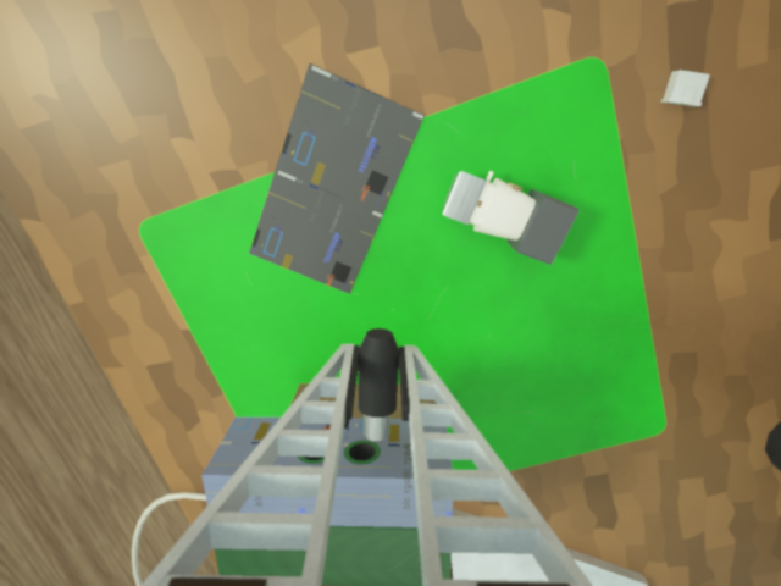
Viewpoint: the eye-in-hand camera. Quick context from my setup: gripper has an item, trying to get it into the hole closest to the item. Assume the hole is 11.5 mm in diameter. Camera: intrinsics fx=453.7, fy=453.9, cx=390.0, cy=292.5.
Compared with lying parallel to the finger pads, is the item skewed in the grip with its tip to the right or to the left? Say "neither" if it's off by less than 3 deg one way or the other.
neither
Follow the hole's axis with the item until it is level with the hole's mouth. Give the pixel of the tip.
[376, 455]
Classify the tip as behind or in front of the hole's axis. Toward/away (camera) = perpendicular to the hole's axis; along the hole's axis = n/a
in front
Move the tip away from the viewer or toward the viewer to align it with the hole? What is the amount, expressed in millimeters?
away, 2.9 mm
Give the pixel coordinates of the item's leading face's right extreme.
[385, 435]
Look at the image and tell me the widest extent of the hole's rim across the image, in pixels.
27 px
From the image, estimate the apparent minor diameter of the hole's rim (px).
18 px
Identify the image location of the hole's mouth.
[362, 451]
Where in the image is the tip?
[376, 435]
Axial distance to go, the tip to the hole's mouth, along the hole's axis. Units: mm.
10.1 mm
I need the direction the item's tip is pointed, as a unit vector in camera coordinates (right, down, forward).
[-0.04, 0.95, 0.32]
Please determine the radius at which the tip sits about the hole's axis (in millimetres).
6.8 mm
